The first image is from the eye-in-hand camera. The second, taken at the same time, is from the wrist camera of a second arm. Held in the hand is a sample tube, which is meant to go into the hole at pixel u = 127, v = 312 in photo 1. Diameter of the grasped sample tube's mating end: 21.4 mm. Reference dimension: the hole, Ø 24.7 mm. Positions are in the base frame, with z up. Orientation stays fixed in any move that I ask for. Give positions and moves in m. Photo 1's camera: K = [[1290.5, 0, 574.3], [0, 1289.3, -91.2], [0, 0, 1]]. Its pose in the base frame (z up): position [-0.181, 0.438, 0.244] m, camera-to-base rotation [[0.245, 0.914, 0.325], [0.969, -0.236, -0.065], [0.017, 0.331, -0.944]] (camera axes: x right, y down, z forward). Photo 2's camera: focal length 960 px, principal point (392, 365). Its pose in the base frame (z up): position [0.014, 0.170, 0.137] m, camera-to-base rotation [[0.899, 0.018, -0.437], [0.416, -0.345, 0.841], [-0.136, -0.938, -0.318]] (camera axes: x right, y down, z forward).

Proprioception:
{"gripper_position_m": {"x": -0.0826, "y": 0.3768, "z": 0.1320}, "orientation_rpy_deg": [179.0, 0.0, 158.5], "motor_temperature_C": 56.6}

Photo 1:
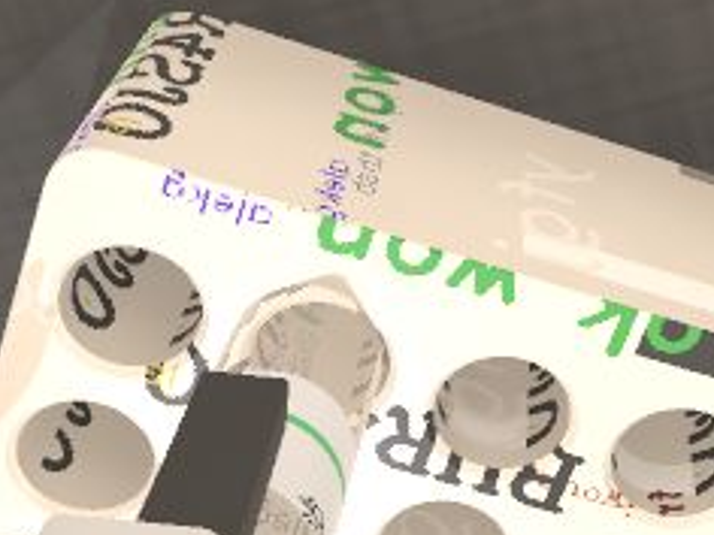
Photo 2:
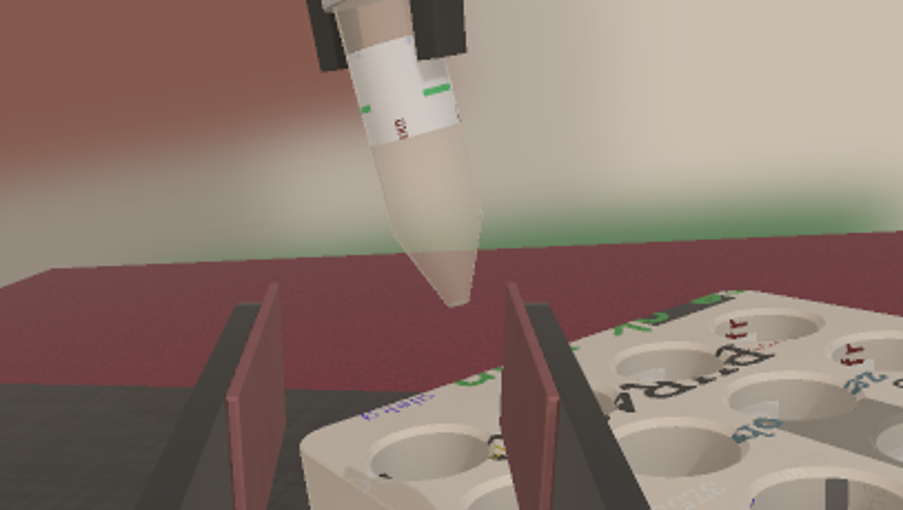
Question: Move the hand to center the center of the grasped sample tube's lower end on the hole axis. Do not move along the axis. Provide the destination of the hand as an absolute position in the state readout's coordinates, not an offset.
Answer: {"x": -0.0749, "y": 0.3344, "z": 0.1320}
